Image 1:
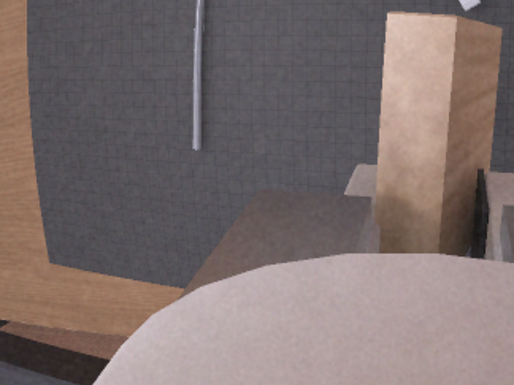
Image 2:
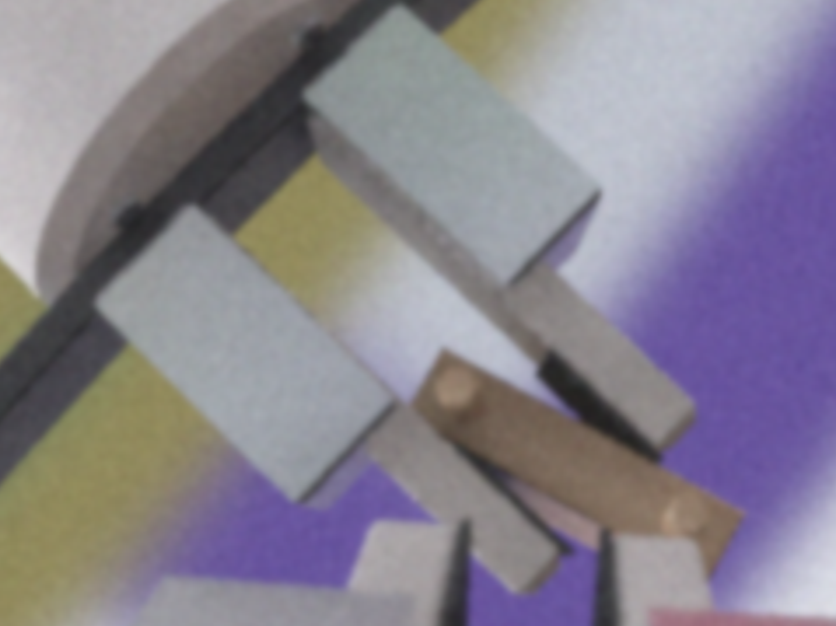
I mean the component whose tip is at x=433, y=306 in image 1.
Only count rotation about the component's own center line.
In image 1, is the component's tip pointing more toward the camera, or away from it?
away

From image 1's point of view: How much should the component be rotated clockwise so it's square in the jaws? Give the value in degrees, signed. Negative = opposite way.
-14

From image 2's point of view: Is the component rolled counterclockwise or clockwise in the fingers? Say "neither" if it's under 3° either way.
counterclockwise

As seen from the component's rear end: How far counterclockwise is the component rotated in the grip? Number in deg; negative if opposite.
-14
